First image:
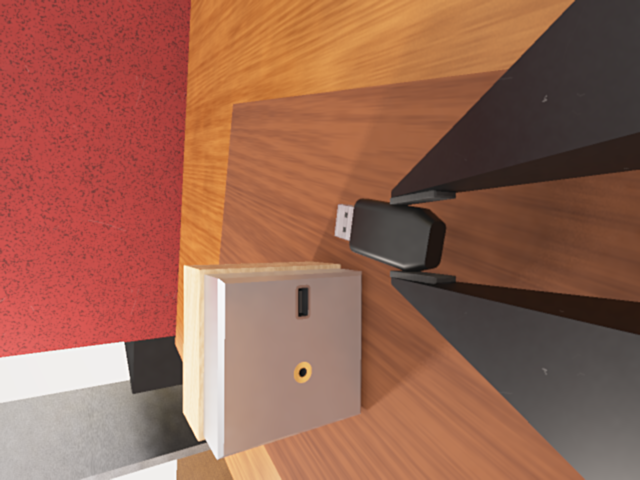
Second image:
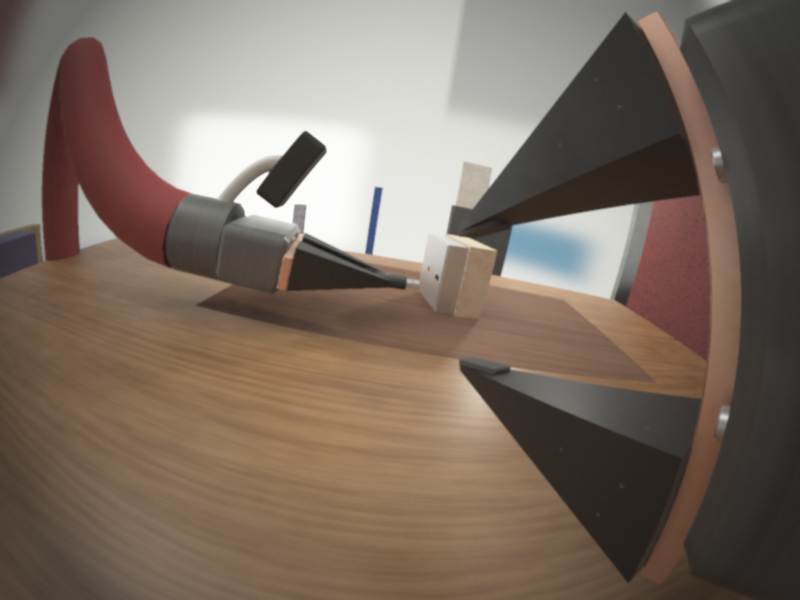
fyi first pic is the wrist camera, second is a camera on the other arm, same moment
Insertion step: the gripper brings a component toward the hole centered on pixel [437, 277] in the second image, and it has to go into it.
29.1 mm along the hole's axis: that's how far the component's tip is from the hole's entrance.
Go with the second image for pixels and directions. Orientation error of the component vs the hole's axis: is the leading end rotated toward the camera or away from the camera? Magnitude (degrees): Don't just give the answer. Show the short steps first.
If it were straight, the component would be seen about 73° from end-on
It's seen about 84° from end-on
Its back end leans 84 - 73 = 11° away from the camera, so its leading end points toward the camera
So: toward, 11°
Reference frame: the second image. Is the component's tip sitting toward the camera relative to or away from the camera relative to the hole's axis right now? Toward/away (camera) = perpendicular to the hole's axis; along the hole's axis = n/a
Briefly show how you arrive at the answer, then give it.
The second image: leading end at [419, 284], hole at [437, 277]
The first image: leading end at [341, 220], hole at [303, 302]
Let g be the gap along the axis, d the offset away from the second image's camera, and s the offset downward in the second image
s ≈ 8.9 mm
In the second image it looks 15.4 mm out along the axis: 0.94 g + 0.35 d - 0.01 s = 15.4
In the first image it looks -32.7 mm across the axis (down is positive): 0.82 d - 0.57 s = -32.7
Solving: g = 29.0 mm, d = -33.7 mm
So: toward
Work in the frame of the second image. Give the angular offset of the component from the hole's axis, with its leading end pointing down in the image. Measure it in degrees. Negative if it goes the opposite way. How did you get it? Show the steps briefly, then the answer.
Leading end at [419, 284]
20 mm back along its center line: [397, 281]
If it were straight, that would be at [397, 282]
The difference has a component of 0.7 px up in the image
At about 1.12 px/mm, that's 0.7 / 1.12 = 0.6 mm
Its back end leans asin(0.6 / 20) = 2° that way, so its leading end points down in the image
So: +2
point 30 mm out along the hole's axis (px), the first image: [343, 313]
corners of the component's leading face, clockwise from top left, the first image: [338, 203], [347, 204], [343, 235], [334, 235]
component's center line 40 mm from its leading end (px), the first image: [424, 242]
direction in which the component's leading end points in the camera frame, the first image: [-0.54, -0.20, 0.82]
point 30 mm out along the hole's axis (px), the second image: [409, 274]
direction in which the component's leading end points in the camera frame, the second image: [0.99, 0.13, 0.05]
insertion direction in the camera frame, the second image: [0.97, 0.08, 0.24]
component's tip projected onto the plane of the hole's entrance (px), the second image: [448, 287]
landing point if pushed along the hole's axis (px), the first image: [302, 223]
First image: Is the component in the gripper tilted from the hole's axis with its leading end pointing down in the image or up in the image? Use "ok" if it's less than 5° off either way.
up
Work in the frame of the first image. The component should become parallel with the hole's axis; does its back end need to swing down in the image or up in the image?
up
